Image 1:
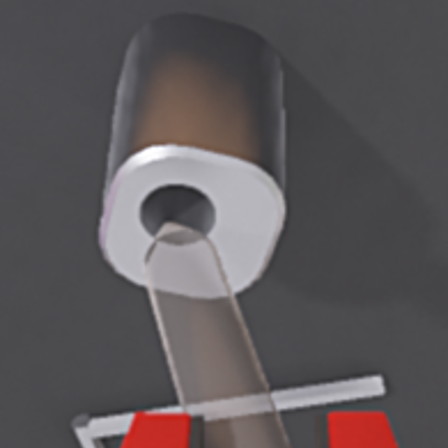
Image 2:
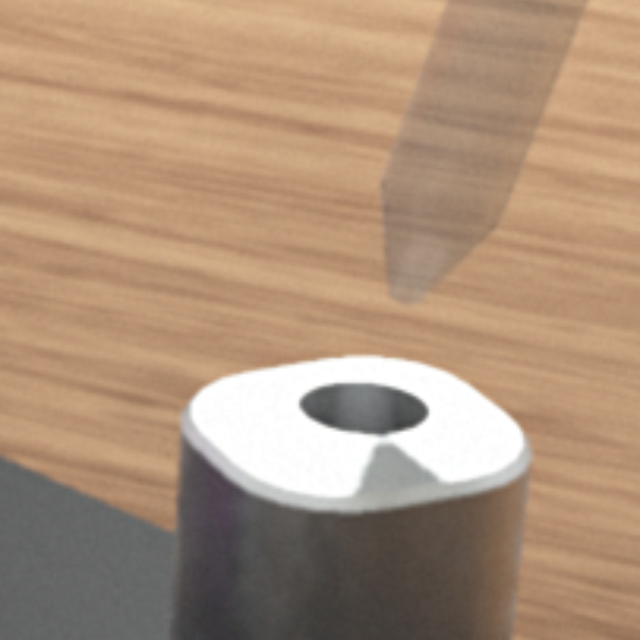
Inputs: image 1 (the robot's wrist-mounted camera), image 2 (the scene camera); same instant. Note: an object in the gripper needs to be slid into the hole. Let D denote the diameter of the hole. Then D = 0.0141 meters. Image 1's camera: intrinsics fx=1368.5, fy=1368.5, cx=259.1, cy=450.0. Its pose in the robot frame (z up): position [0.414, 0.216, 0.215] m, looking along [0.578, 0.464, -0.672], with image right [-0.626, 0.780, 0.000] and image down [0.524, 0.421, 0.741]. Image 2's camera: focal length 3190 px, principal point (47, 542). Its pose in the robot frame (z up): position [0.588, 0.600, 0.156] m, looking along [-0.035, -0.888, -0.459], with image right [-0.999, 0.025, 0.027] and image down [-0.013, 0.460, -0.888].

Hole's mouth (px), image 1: (177, 215)
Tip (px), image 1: (170, 230)
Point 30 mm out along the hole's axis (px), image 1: (170, 328)
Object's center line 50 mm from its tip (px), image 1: (225, 398)
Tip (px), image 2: (402, 297)
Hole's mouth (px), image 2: (364, 407)
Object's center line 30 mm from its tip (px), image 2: (504, 33)
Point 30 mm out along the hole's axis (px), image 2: (386, 132)
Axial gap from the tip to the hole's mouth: 10.8 mm
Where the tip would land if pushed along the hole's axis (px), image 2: (394, 393)
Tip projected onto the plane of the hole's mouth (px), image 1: (173, 192)
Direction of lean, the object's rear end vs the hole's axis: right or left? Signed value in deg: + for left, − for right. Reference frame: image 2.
-15.1
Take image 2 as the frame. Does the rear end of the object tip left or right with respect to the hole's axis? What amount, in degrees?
Right, 15.1°
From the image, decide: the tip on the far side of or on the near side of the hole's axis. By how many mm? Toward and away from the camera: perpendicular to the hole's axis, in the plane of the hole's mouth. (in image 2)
Far side, 4.1 mm
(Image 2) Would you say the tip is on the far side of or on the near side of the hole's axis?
Far side
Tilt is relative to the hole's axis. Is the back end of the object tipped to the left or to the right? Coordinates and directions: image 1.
right
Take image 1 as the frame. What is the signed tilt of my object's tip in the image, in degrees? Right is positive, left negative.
-11.0°
